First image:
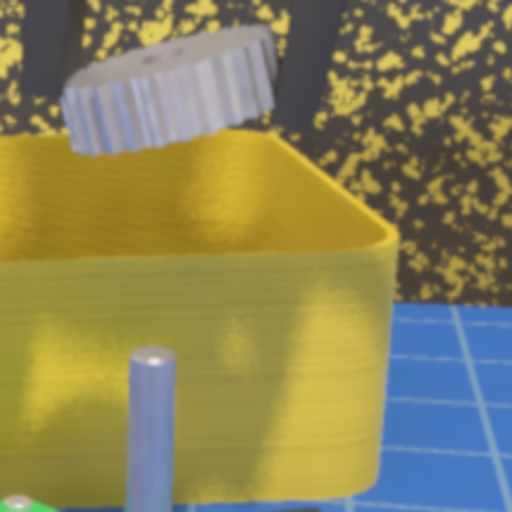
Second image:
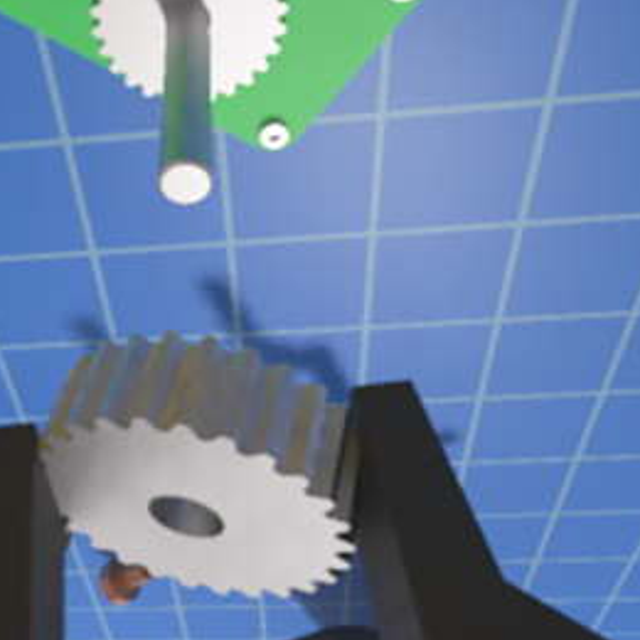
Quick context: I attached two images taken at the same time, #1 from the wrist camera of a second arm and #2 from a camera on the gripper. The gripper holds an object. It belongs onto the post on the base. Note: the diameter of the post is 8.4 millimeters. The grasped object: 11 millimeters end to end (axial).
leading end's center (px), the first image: [178, 121]
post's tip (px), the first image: [153, 353]
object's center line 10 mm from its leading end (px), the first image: [164, 63]
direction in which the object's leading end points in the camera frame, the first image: [0.28, 0.92, 0.27]
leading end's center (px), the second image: [210, 433]
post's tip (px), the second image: [185, 184]
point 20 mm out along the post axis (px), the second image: [183, 279]
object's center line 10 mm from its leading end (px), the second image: [188, 507]
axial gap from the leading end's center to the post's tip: 43.0 mm
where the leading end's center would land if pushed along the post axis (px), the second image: [208, 198]
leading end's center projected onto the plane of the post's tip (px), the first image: [169, 359]

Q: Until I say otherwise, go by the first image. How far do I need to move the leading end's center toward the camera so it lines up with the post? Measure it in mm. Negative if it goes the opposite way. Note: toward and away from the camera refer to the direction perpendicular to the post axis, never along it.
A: -3.2

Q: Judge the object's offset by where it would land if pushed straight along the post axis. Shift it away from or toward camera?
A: Away

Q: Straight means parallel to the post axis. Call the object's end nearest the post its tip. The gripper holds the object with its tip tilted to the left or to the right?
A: The tip is tilted to the right.

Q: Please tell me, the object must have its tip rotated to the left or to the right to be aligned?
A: To the left.

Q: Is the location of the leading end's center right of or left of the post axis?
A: right

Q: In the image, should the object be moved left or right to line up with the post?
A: Left

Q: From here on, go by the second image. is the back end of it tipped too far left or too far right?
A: left

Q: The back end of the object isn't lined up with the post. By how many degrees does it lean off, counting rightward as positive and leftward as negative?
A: -14.4°
